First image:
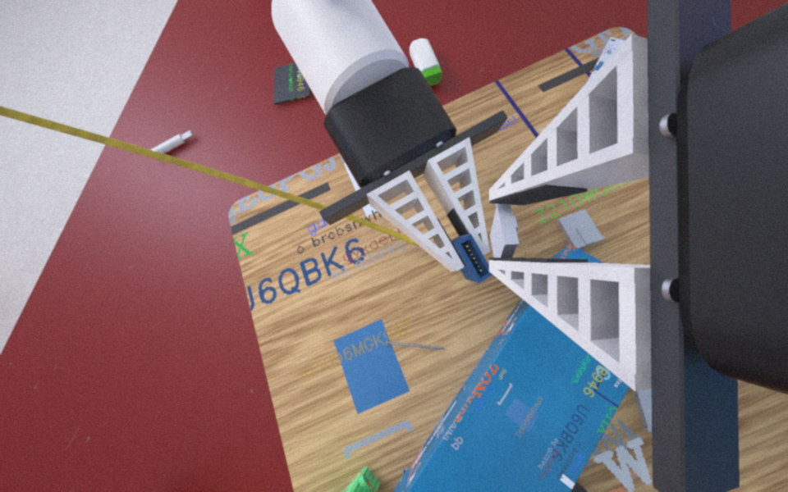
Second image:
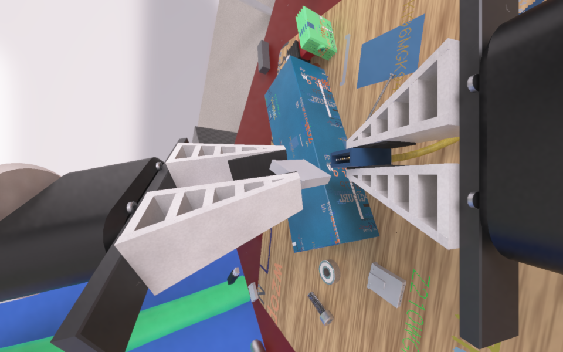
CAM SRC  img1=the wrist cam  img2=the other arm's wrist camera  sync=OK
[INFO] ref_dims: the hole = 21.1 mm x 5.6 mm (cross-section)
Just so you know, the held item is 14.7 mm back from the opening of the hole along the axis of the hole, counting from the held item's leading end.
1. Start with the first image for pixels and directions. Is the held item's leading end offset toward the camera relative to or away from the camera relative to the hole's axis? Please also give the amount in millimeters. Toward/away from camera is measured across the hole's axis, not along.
Away, 6.4 mm

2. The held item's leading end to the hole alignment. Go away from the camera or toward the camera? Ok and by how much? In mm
Toward, 6.4 mm

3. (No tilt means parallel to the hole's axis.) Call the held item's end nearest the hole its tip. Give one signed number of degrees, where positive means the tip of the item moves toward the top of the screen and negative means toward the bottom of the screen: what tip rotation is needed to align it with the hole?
30

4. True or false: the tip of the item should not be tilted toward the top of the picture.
False

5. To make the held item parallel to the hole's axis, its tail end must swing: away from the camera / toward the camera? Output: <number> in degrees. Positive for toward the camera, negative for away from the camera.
-14

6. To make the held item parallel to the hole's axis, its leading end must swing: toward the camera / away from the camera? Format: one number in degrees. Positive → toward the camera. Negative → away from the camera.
+14

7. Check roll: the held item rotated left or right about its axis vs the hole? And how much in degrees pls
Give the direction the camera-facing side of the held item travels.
Left, 30 deg

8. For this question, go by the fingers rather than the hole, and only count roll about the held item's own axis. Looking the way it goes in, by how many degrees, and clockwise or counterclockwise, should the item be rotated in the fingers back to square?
It should be rotated 4° clockwise back to square.

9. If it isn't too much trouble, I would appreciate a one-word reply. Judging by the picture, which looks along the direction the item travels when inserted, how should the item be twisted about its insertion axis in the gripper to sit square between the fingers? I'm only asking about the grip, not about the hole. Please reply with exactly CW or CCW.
CW
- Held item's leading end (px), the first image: (498, 252)
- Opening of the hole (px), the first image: (475, 258)
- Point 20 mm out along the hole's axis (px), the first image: (489, 259)
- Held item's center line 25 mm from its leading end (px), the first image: (507, 222)
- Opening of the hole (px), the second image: (340, 158)
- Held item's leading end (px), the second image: (315, 171)
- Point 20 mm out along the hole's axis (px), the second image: (307, 158)
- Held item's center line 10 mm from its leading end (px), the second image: (304, 172)
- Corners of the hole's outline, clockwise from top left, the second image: (331, 155), (349, 151), (349, 162), (331, 164)
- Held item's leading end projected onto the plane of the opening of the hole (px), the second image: (339, 171)
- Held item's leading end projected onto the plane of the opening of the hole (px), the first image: (486, 252)
